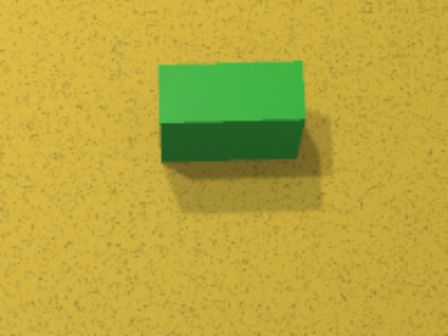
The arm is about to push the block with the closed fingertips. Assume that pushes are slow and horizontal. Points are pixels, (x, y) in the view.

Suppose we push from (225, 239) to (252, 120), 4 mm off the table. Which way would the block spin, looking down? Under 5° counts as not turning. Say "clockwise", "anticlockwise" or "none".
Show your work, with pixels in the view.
In the view, it goes mostly up.
The center of mass is at (229, 113). Projected to the push's height, it's at (228, 127).
The push's line passes right of the center of mass.
Pushing up, right of the center of mass, turns it counterclockwise.
Answer: anticlockwise
